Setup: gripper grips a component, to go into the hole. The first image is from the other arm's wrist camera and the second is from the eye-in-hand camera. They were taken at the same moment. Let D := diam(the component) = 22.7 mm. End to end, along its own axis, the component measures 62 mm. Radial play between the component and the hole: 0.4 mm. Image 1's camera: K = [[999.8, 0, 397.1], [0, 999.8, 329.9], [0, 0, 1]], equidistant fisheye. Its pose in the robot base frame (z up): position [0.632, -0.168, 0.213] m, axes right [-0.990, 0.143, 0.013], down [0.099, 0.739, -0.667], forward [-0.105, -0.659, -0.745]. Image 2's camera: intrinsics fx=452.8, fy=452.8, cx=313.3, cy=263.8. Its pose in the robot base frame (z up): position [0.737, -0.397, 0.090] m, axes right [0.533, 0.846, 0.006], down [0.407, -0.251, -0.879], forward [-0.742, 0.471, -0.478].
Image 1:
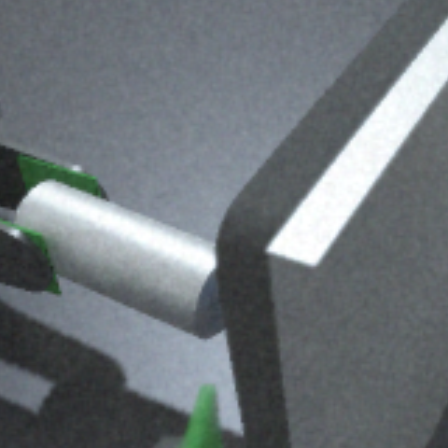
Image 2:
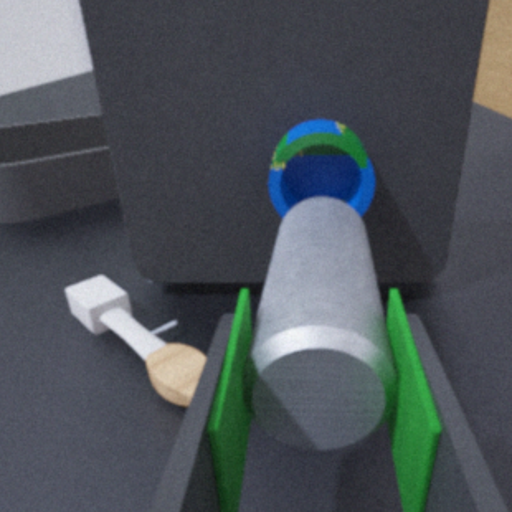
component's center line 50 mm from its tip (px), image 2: (319, 352)
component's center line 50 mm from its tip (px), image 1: (67, 232)
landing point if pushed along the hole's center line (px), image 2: (321, 214)
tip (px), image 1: (226, 299)
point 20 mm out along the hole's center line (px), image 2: (323, 212)
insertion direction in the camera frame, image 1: [0.92, 0.30, -0.26]
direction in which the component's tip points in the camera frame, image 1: [0.90, 0.36, -0.24]
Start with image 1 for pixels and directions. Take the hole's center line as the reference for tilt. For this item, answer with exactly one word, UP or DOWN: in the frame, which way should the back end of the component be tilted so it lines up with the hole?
DOWN
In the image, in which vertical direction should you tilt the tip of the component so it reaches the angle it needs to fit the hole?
Up
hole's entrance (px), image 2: (321, 185)
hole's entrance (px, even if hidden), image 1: (280, 292)
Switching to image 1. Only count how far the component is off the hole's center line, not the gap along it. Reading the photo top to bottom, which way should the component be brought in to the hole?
Toward the top
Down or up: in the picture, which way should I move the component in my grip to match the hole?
up
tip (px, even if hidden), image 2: (322, 236)
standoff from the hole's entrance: 15.4 mm
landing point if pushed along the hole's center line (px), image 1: (282, 318)
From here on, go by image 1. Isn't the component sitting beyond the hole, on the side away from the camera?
Yes
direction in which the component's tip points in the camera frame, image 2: [0.03, -0.43, 0.90]
